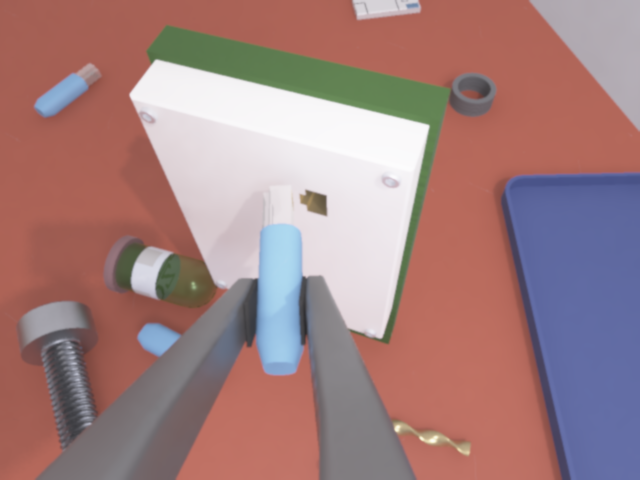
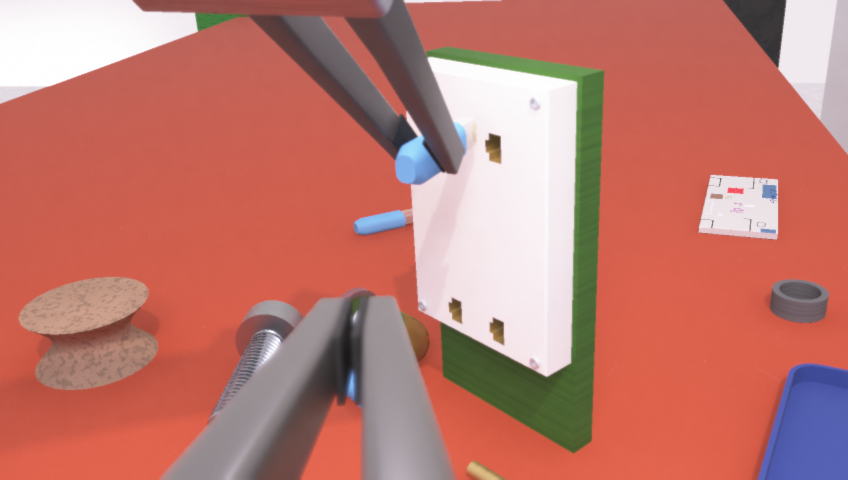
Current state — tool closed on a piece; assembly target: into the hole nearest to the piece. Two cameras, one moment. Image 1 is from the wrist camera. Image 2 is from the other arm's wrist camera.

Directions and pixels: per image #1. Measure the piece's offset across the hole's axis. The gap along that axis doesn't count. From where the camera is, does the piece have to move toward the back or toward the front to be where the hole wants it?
back
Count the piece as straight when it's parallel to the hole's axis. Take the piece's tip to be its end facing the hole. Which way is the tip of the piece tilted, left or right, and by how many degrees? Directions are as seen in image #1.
Left, 20 degrees
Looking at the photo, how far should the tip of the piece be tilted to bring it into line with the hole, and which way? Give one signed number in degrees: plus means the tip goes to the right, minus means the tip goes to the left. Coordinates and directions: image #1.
20°
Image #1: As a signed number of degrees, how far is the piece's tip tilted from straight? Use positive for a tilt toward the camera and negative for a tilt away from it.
-7°
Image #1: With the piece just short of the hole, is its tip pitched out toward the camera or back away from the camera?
Back away from the camera
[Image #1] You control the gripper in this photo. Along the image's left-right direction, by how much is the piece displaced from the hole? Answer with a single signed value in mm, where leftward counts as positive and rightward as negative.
+11 mm
